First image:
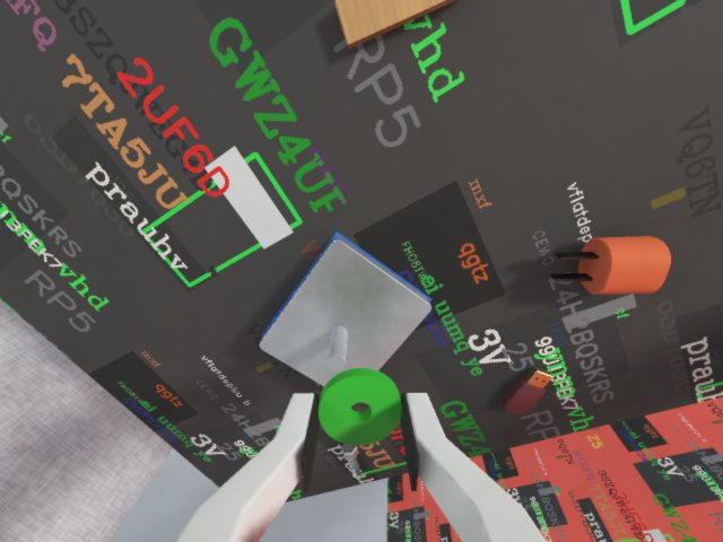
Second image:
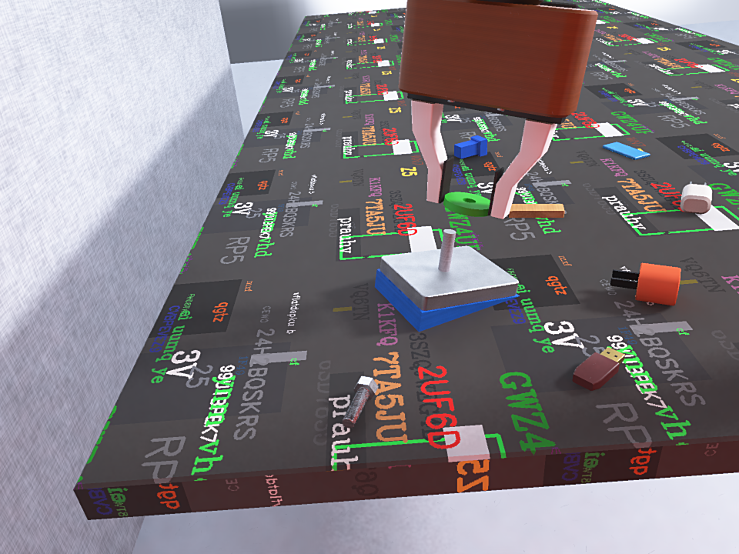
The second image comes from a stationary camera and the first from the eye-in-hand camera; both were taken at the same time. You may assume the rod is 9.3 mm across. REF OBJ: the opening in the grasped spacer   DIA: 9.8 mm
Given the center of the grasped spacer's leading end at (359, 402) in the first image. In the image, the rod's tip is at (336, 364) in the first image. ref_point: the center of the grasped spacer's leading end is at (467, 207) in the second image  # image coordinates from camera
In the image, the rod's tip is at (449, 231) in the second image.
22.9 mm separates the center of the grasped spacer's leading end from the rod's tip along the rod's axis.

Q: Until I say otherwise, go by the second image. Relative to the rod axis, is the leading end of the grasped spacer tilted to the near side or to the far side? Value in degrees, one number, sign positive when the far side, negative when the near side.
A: -1

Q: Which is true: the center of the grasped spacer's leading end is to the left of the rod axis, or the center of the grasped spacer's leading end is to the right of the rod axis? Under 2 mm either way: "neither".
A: right

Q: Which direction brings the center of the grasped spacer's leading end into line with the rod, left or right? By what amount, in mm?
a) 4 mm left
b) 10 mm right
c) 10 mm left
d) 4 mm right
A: c

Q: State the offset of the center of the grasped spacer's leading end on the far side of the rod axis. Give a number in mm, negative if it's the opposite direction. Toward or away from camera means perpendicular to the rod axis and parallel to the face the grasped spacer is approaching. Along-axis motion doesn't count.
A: -8

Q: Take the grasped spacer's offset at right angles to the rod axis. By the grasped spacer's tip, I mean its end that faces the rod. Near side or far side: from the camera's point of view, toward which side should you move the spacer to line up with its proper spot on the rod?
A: Far side

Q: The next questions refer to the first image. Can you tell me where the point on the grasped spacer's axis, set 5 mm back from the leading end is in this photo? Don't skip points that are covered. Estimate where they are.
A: (360, 410)

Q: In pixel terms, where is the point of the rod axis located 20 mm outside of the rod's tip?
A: (333, 390)

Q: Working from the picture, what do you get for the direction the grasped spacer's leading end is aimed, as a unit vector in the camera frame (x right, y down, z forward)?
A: [-0.05, -0.28, 0.96]

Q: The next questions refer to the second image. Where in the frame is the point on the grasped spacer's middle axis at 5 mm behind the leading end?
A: (469, 201)

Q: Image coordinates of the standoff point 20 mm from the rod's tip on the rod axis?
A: (453, 206)

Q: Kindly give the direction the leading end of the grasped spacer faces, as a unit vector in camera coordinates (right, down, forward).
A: [-0.13, 0.89, 0.44]

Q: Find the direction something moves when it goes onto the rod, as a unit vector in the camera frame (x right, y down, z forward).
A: [-0.08, 0.89, 0.44]

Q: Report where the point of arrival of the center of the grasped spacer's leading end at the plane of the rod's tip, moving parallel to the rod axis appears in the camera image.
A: (462, 237)

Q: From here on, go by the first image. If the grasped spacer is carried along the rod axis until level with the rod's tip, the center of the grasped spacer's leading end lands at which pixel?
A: (359, 370)
